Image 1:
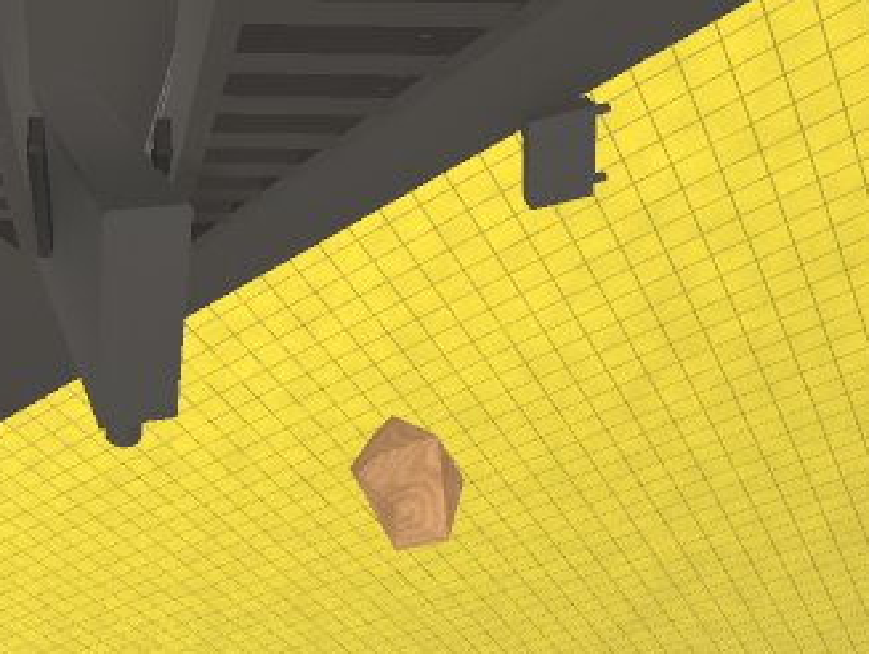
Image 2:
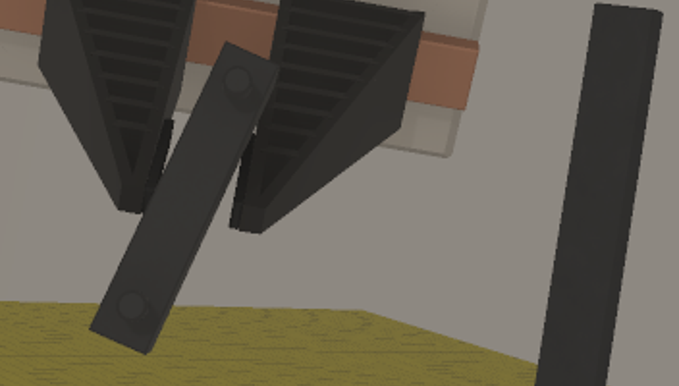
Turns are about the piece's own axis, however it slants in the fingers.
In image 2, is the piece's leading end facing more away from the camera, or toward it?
Toward
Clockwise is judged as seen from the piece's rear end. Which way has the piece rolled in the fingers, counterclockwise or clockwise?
Counterclockwise
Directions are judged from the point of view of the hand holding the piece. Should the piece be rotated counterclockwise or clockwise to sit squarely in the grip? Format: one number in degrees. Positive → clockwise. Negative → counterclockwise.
14.4
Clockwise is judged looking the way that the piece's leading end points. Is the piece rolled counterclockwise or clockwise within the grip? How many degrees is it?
Counterclockwise, 14.4°
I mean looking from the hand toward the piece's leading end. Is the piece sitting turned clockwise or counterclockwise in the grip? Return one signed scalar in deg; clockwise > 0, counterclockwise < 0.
-14.4
